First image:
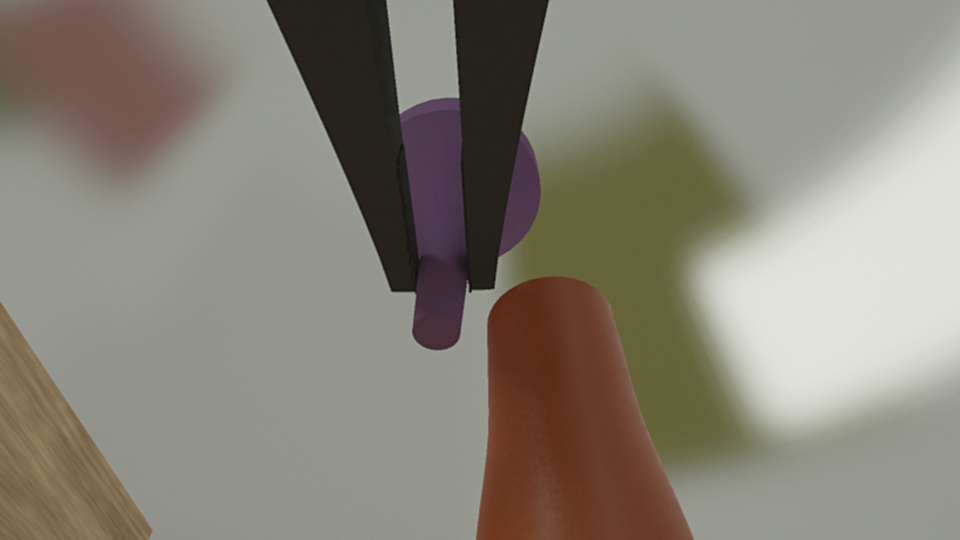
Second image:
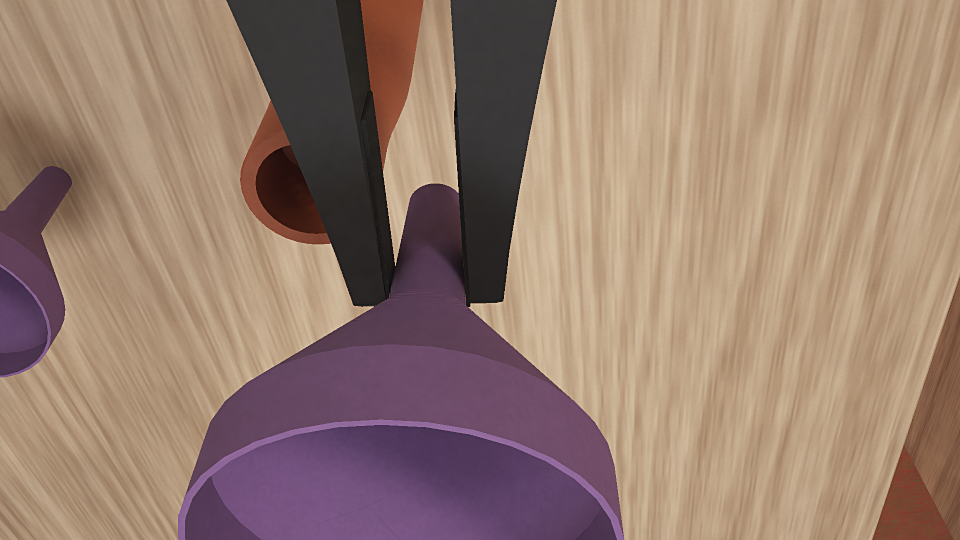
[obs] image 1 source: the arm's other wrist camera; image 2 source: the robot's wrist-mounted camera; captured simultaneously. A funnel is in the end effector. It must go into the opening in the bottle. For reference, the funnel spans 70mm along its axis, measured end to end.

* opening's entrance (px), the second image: [309, 190]
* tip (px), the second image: [436, 206]
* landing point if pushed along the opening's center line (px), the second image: [436, 201]
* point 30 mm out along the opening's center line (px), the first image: [536, 237]

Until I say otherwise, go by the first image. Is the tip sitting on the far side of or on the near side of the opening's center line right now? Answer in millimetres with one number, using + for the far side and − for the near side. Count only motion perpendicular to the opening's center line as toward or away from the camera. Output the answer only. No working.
3.3
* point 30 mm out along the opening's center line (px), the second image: [276, 296]

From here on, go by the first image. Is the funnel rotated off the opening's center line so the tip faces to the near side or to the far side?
near side

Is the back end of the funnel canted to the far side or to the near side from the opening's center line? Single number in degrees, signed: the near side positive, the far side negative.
-2.8
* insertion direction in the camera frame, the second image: [0.00, -0.62, 0.78]
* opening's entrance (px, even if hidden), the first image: [549, 323]
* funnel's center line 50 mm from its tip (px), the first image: [450, 212]
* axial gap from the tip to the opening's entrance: 1.5 mm
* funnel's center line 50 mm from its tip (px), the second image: [415, 425]
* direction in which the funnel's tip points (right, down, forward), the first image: [-0.02, 0.58, -0.81]
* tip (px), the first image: [436, 332]
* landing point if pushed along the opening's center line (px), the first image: [435, 337]

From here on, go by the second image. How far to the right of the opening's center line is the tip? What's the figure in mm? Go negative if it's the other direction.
23.0

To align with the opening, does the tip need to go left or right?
left
